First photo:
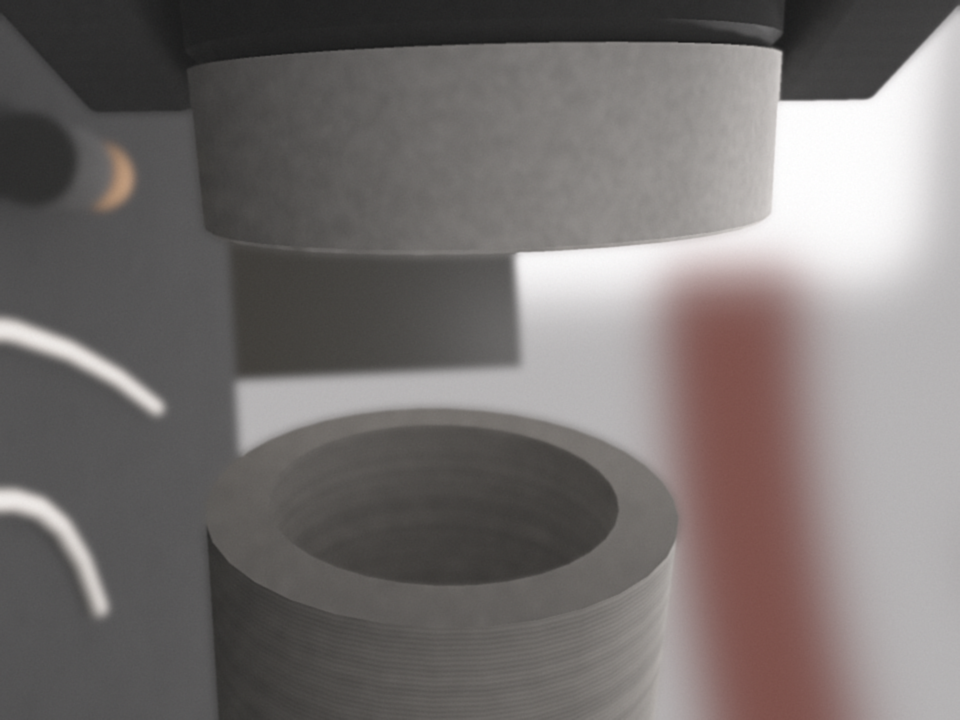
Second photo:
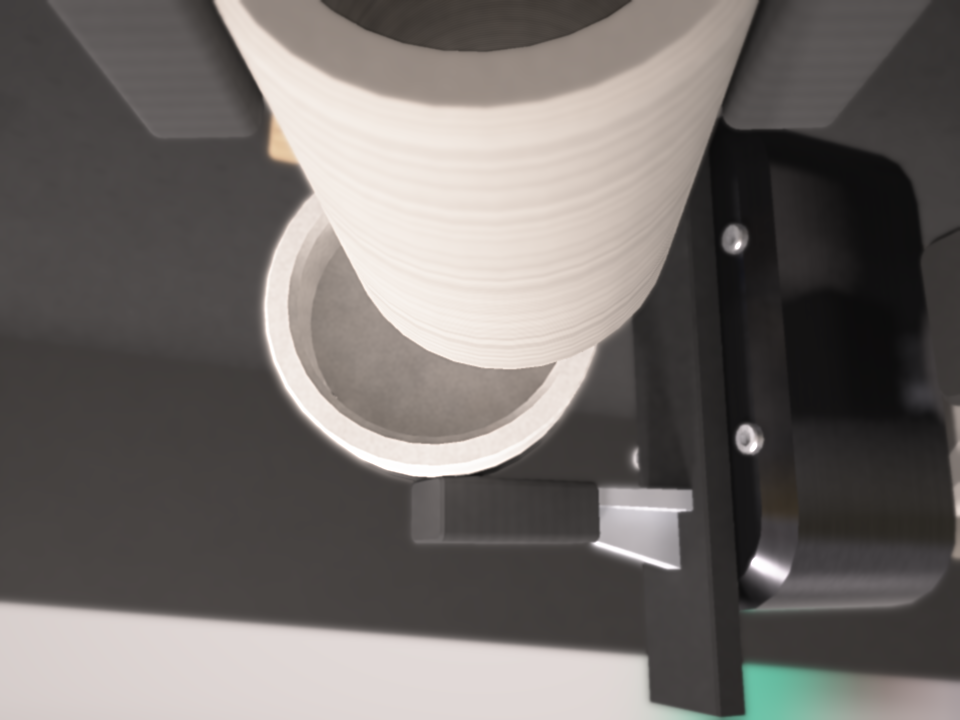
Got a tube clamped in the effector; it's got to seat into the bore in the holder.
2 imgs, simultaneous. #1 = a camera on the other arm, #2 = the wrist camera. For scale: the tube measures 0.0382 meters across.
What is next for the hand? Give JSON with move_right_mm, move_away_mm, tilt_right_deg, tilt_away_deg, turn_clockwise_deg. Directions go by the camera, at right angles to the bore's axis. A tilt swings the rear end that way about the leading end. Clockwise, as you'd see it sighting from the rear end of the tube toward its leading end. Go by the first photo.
{"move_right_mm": 4.3, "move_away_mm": 9.9, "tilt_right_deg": 4, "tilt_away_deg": -3, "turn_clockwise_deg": 0}
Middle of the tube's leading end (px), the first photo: (445, 490)
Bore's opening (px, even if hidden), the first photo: (487, 215)
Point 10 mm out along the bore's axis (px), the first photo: (490, 327)
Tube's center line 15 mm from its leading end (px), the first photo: (440, 644)
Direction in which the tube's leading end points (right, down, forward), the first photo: [0.04, -0.95, -0.31]
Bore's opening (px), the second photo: (433, 298)
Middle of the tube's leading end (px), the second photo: (508, 213)
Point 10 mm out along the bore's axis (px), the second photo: (429, 277)
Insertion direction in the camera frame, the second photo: [0.00, 0.21, 0.98]
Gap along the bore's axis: 22 mm
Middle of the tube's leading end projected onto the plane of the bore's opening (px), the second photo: (503, 269)
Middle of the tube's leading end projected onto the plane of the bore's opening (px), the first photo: (434, 230)
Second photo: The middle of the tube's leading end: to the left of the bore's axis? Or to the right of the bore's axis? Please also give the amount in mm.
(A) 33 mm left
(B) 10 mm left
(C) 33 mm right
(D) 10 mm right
D
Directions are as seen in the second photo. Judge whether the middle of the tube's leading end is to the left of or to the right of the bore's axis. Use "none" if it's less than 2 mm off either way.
Right
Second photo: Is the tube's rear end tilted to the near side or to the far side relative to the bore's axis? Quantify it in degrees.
3.9° to the far side
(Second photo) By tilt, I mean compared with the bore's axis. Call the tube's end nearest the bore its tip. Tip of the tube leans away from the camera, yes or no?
No
